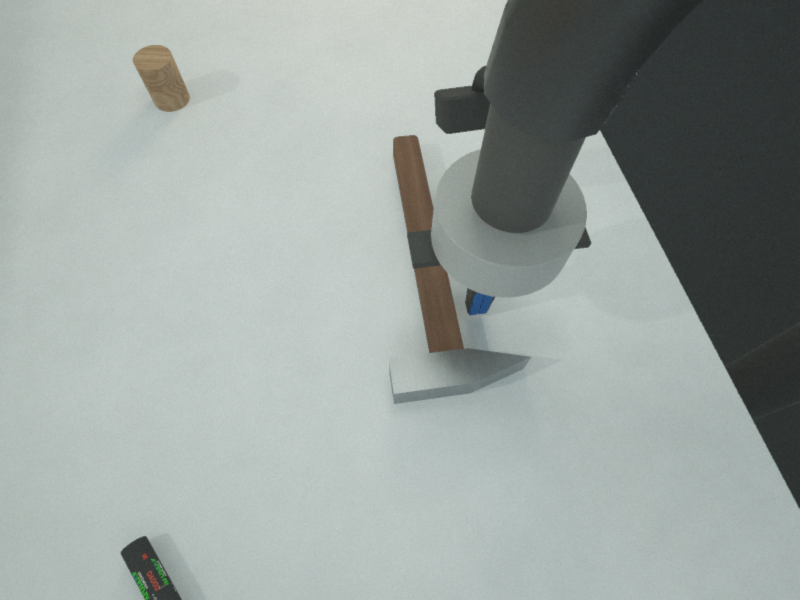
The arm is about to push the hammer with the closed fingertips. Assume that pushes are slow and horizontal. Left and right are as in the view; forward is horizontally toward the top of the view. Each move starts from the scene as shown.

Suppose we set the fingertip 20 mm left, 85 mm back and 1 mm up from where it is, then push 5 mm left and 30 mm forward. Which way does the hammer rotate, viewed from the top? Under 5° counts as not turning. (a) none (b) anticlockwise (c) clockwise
a

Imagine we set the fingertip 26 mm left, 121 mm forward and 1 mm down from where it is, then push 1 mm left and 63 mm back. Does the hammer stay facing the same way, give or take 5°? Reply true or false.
true

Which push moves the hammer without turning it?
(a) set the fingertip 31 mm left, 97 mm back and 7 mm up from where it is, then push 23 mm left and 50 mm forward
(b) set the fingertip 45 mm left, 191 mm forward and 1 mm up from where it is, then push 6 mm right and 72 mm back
(b)

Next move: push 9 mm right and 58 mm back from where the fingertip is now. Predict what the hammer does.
It slides, and turns clockwise by about 25° (seen from above).

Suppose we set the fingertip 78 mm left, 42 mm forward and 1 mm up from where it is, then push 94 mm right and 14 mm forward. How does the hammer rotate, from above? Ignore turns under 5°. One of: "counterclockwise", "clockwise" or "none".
clockwise
